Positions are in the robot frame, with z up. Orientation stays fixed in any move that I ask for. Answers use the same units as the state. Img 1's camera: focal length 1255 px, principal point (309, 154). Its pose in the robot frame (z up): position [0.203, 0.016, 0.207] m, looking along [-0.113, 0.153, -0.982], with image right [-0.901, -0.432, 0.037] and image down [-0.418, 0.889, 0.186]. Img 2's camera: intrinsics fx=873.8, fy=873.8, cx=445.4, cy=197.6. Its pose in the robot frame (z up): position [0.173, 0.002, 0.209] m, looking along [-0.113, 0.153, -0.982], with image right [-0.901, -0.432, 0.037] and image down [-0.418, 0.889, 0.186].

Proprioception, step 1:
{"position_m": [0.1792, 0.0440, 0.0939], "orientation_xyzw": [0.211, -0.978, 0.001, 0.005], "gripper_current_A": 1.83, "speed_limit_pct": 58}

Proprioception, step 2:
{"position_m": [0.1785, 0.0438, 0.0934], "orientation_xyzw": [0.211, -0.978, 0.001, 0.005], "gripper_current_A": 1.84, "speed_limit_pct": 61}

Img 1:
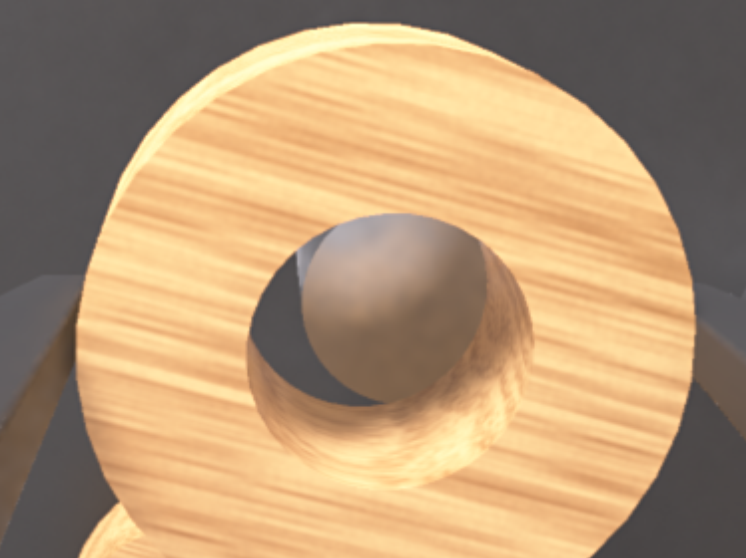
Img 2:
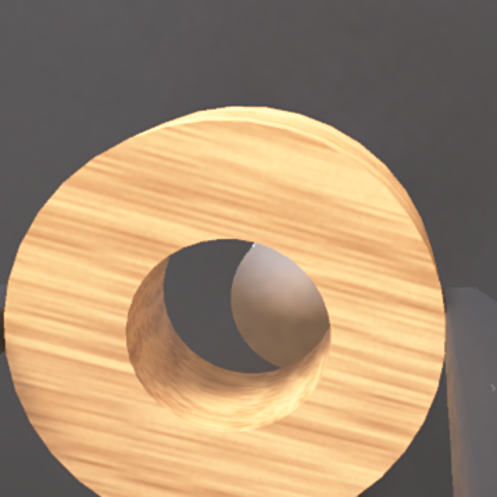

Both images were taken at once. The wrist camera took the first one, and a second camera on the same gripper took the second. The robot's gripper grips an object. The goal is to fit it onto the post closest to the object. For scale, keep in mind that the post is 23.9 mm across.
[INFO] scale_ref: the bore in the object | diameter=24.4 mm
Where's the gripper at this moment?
[0.1785, 0.0438, 0.0934]

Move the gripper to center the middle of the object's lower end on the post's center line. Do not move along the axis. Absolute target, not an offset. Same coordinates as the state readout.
[0.1706, 0.0461, 0.0934]

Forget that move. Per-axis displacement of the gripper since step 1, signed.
[-0.0007, -0.0002, -0.0005]
